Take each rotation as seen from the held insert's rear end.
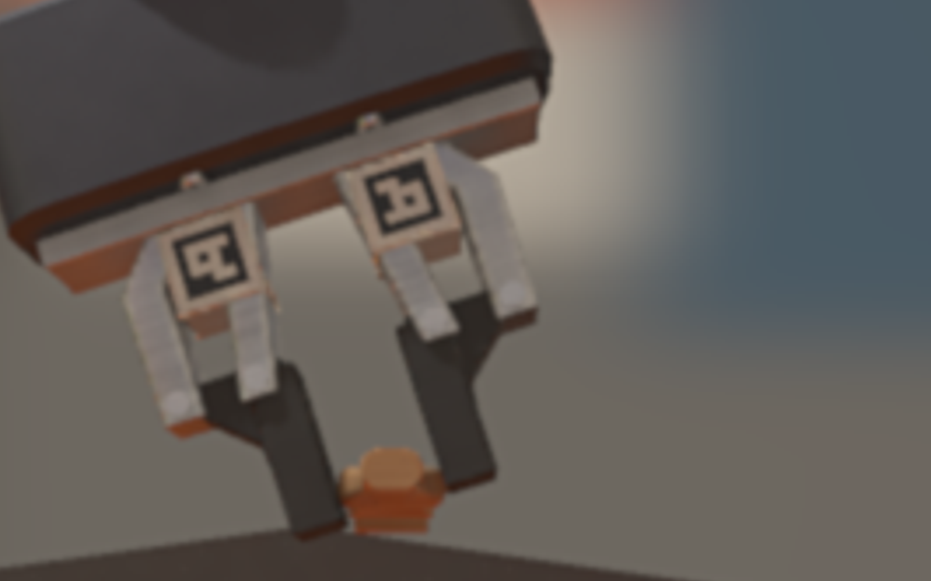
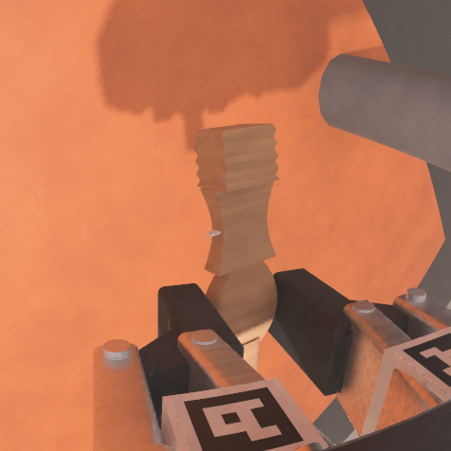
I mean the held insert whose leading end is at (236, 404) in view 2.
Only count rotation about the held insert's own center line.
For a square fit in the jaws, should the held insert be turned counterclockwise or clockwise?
Clockwise
